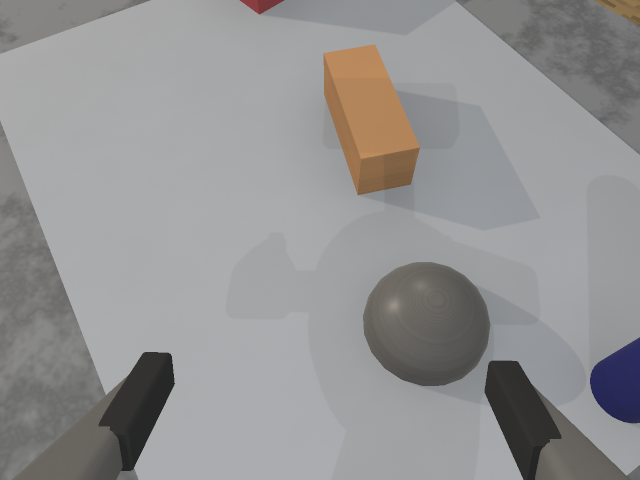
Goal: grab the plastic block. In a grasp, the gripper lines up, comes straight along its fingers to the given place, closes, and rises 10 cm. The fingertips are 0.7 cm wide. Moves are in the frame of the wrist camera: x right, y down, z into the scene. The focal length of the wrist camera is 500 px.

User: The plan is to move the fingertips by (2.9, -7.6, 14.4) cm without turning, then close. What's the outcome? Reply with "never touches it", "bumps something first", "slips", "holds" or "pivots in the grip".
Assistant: holds

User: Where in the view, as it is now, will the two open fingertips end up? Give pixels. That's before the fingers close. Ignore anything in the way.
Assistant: (308, 153) and (449, 155)

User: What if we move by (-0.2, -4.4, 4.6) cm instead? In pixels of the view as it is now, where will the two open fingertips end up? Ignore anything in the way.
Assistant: (206, 199) and (431, 203)

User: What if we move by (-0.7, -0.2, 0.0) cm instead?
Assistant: (145, 360) and (456, 368)
